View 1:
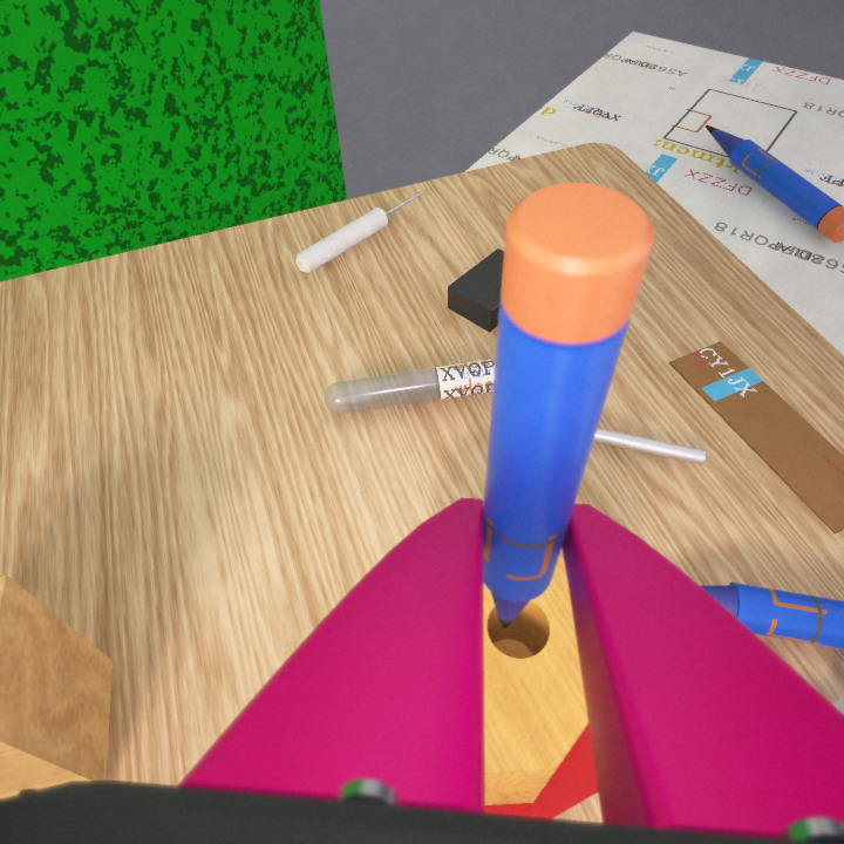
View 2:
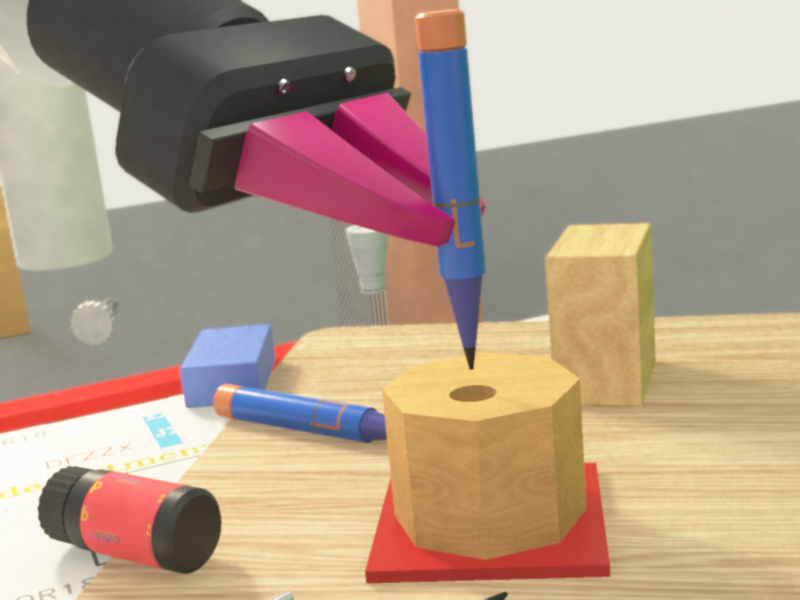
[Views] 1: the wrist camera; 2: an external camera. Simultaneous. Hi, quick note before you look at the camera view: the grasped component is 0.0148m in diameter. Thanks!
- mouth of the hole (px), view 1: [518, 627]
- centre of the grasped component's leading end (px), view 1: [504, 625]
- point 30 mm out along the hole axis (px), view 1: [530, 574]
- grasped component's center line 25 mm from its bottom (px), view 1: [512, 581]
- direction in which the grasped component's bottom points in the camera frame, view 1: [0.03, 0.61, 0.79]
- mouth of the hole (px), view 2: [472, 393]
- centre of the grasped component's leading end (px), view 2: [471, 369]
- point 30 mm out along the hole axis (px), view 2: [465, 304]
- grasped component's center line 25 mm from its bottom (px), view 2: [464, 295]
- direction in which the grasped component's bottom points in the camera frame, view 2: [0.10, 0.96, 0.26]
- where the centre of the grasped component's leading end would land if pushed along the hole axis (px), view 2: [473, 388]
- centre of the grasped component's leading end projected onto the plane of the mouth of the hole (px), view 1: [502, 635]
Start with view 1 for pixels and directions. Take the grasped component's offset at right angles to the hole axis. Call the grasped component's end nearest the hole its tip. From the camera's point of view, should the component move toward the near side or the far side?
Toward the far side.
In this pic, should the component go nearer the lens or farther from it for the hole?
Farther
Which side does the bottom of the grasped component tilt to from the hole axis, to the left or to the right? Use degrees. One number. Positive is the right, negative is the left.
0
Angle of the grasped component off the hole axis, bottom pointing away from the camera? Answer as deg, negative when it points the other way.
1
